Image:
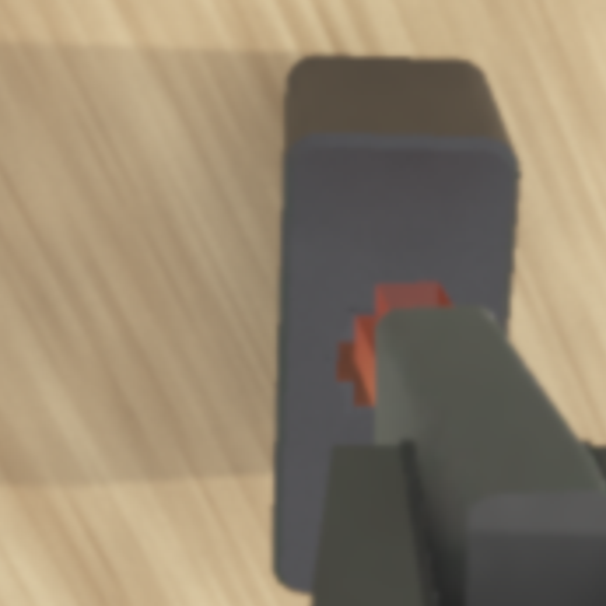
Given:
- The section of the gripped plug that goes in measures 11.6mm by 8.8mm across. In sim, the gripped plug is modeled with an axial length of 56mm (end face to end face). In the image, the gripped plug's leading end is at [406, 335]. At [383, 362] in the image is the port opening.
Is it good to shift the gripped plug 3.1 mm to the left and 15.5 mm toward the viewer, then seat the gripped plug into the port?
No. That move goes the wrong way. Tilt the gripped plug's back end 7° to the left and 6° away from the viewer, pivoting on its tip. Move the gripped plug 3.1 mm to the left and 15.5 mm away from the viewer. Then guide it straight in.
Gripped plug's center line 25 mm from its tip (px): [454, 427]
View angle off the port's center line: 28°
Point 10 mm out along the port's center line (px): [387, 402]
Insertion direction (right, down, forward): [0.00, -0.28, 0.96]

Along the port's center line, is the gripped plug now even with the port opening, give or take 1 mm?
No
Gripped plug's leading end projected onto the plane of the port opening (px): [393, 244]
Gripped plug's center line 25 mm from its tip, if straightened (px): [425, 460]
